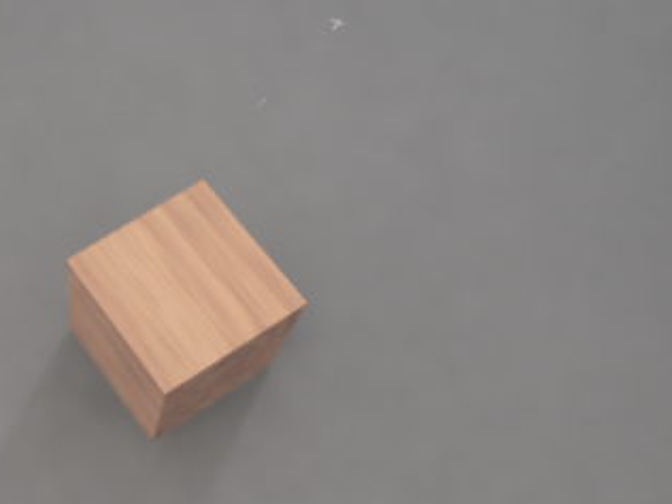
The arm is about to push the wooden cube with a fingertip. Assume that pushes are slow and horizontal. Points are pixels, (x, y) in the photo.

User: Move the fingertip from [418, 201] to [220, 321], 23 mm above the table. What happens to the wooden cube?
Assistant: It slides, and turns clockwise by about 15° (seen from above).

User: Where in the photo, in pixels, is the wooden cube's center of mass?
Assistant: [176, 316]
